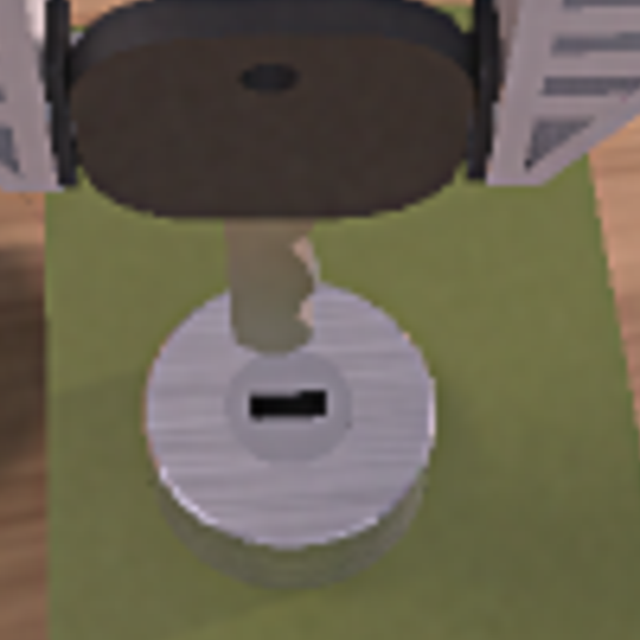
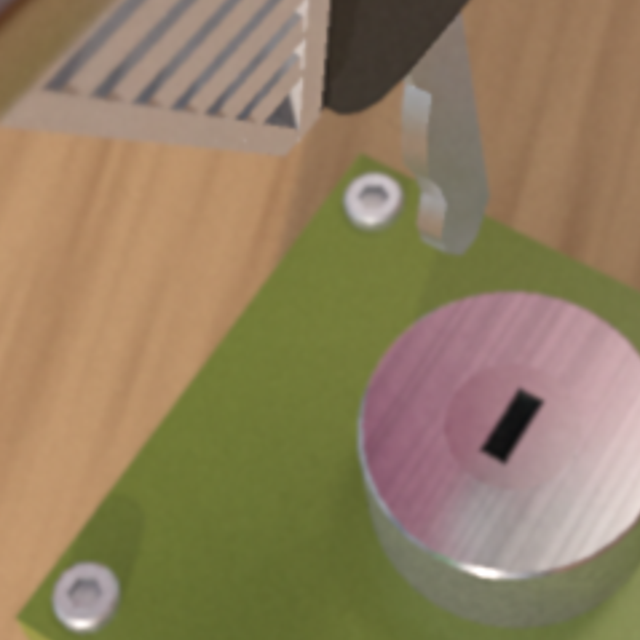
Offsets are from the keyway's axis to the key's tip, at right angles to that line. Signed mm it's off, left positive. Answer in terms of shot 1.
1.4 mm
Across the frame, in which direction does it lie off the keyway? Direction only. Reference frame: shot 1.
left
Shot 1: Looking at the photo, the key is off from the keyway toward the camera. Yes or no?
Yes
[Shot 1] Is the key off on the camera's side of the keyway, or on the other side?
the camera's side
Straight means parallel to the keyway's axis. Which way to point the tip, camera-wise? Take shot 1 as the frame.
Toward the camera.
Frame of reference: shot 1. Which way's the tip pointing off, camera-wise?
Away from the camera.
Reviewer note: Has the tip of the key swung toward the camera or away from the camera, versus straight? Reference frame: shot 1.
The tip has swung 5° away from the camera.
